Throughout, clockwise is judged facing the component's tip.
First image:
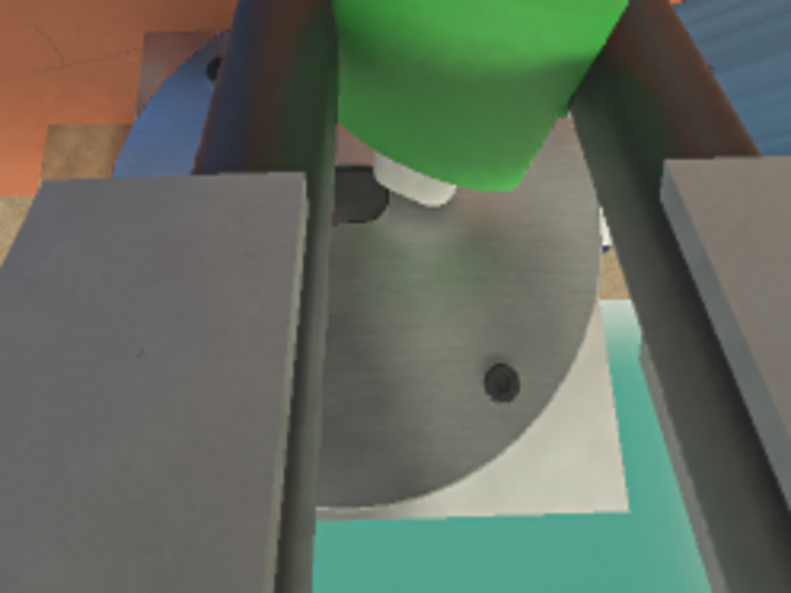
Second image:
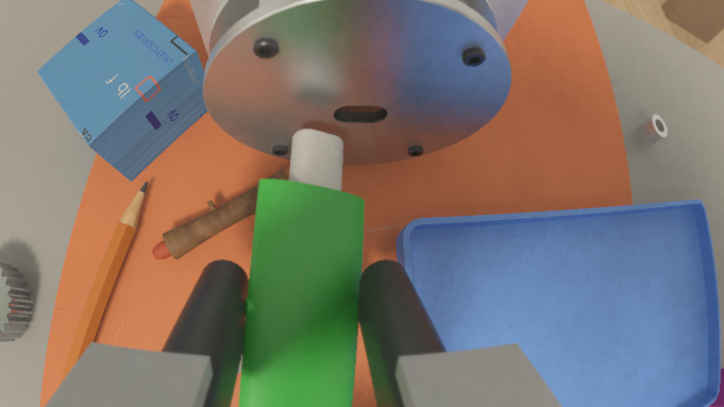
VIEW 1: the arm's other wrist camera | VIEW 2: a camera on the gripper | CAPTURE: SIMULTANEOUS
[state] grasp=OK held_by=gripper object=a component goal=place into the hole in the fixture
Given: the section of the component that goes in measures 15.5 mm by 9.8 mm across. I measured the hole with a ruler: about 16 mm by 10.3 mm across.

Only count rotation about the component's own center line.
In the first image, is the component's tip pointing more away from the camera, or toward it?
Away
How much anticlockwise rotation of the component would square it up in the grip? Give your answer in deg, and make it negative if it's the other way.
-25
